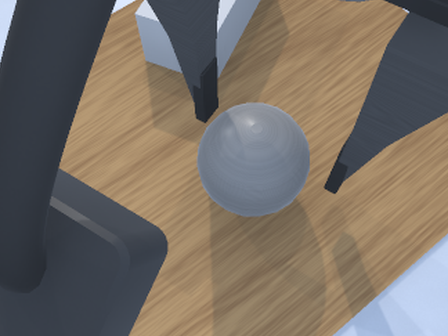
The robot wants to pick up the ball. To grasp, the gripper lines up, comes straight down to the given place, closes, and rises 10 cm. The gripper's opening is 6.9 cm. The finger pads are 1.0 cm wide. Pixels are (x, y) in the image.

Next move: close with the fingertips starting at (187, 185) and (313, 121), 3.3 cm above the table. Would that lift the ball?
Yes
